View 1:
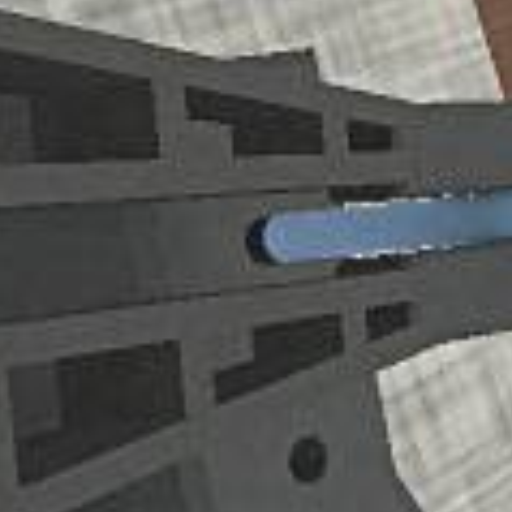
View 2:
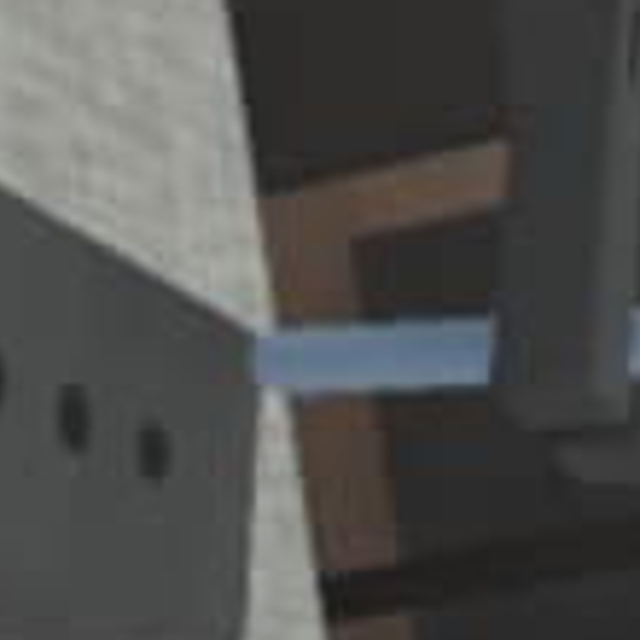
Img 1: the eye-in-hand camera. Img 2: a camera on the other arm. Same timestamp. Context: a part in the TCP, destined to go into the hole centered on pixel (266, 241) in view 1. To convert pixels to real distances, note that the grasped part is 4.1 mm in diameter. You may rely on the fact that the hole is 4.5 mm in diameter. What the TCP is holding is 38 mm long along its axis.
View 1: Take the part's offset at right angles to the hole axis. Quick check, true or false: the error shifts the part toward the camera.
True
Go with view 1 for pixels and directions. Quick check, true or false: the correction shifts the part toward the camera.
False
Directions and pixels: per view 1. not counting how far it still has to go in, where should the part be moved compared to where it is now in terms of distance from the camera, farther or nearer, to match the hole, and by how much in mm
farther, 6 mm
